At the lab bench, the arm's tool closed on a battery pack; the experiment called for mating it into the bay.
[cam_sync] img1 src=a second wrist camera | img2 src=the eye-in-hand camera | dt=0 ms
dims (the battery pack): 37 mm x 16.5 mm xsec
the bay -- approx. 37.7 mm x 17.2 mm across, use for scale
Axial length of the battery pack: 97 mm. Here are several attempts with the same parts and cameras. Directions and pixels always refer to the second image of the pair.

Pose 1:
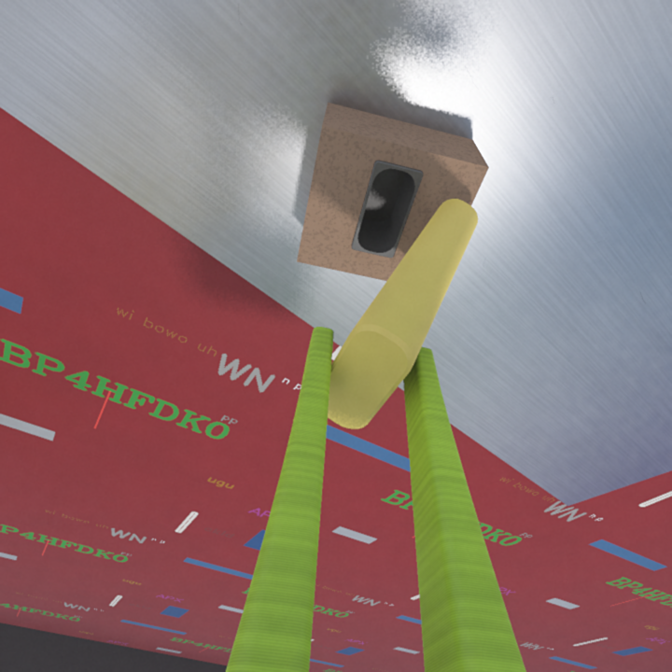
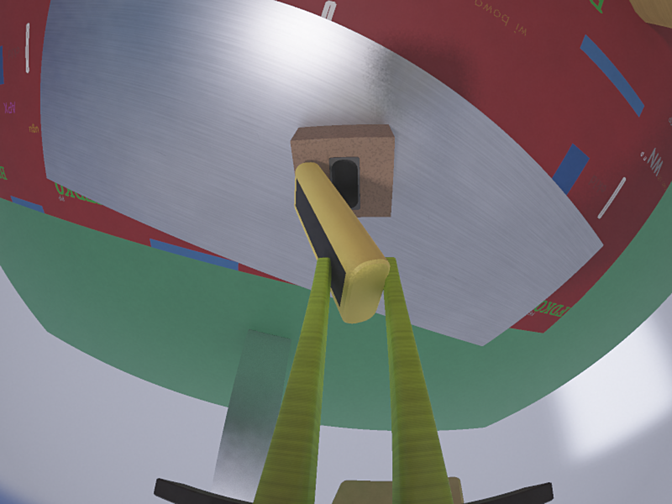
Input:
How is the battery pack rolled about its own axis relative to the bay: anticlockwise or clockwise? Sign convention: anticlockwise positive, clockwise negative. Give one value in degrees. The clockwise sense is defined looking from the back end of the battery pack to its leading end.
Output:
-9.7
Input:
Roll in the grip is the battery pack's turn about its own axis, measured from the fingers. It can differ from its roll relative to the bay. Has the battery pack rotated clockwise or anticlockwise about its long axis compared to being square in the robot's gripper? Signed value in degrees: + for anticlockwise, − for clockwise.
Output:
-9.9
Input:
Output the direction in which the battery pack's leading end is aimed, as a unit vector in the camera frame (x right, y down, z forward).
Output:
[-0.32, -0.63, 0.71]

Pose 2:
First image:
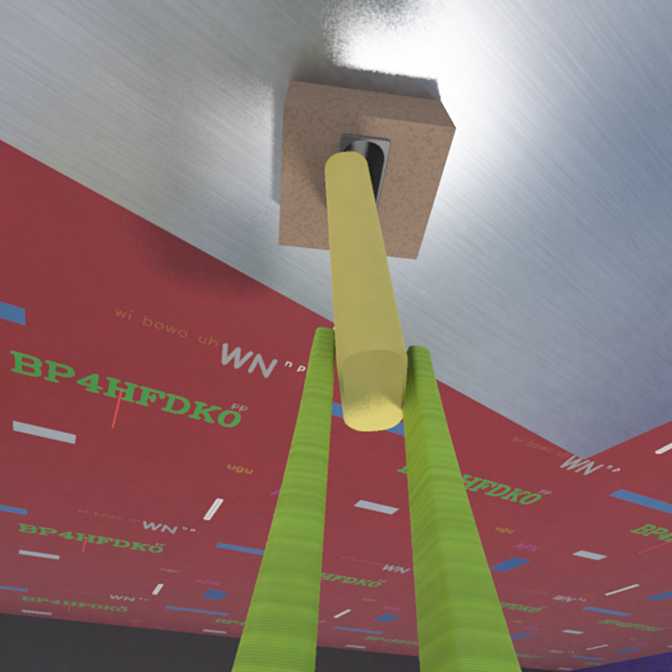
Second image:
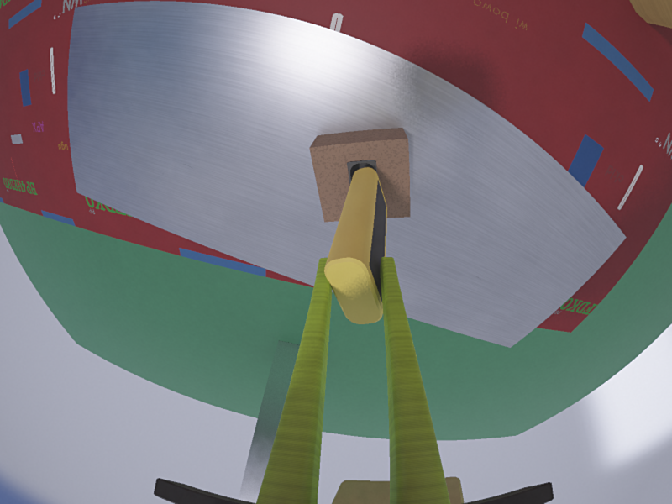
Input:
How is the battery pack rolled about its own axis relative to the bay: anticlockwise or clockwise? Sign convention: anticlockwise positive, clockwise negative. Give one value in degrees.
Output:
11.7
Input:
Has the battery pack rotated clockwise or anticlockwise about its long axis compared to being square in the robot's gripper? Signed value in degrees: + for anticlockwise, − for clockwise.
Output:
16.9
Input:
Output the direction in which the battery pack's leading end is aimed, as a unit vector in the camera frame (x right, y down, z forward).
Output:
[0.17, -0.61, 0.78]
